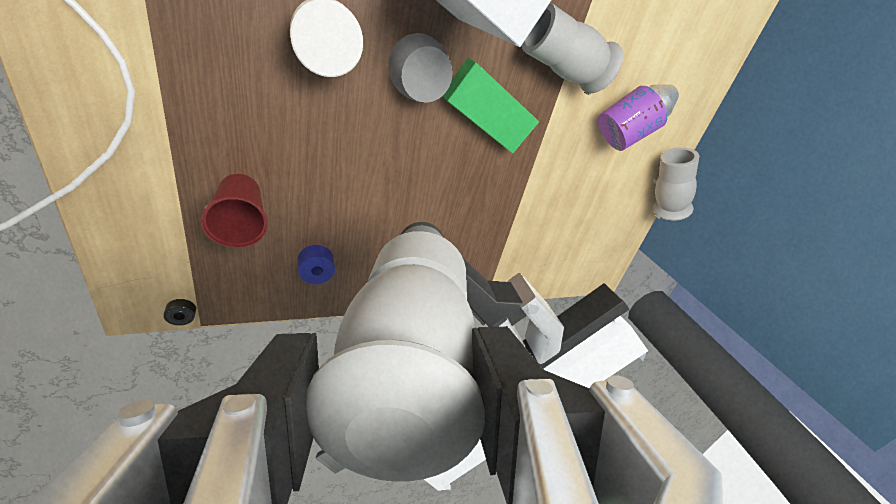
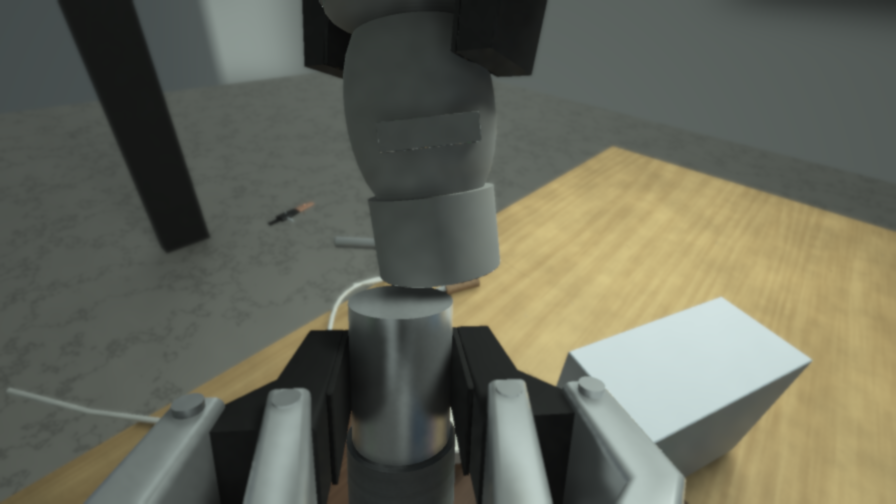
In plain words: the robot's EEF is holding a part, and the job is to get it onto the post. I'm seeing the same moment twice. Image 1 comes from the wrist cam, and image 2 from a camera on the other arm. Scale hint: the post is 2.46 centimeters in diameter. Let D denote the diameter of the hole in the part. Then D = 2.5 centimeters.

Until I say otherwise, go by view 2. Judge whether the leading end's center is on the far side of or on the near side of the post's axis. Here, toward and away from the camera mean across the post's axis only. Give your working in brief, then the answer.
View 2: leading end at (440, 267), post at (401, 299)
View 1: leading end at (420, 273), post at (424, 314)
Let g be the gap along the axis, d the offset away from view 2's camera, and s the offset to the right in view 2
s ≈ 9.9 mm
In view 2 it looks 8.6 mm out along the axis: 0.95 g + 0.32 d - 0.02 s = 8.6
In view 1 it looks -14.8 mm out along the axis: 0.47 g - 0.73 d - 0.5 s = -14.8
Solving: g = 3.9 mm, d = 16.0 mm
=> Far side
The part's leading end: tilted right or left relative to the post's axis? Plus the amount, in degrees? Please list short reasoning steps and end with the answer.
Leading end at (440, 267)
50 mm back along its center line: (416, 73)
If it were straight, that would be at (443, 73)
The difference has a component of 27.5 px left
At about 4.05 px/mm, that's 27.5 / 4.05 = 6.8 mm
Its back end leans asin(6.8 / 50) = 8° that way, so its leading end points right
=> 8° right
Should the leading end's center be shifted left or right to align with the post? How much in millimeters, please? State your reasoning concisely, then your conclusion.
Leading end at (440, 267), post at (401, 299)
Gap along the axis ≈ 3.8 mm
Pushed straight on, it lands at (439, 281)
Its miss has a component of 38.4 px right
Scale that way ≈ 3.9 px/mm
Offset = 38.4 / 3.9 = 9.8 mm
=> 9.8 mm left
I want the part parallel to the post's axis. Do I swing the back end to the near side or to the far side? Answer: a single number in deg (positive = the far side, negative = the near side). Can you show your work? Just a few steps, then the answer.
If it were straight, the part would be seen about 76° from end-on
It's seen about 74° from end-on
Its back end leans 76 - 74 = 2° to the near side, so its leading end points to the far side
=> 2
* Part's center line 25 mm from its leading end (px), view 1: (413, 311)
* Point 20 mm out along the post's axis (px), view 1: (425, 341)
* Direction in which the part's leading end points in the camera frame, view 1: [0.02, -0.42, 0.91]
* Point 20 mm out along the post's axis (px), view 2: (400, 215)
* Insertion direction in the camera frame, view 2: [-0.02, 0.98, 0.21]
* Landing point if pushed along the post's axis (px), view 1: (420, 269)
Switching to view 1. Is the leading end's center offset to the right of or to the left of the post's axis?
Left
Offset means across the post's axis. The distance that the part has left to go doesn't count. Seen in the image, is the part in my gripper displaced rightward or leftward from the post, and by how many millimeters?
Leftward, 1.0 mm
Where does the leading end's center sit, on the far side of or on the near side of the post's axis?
Near side
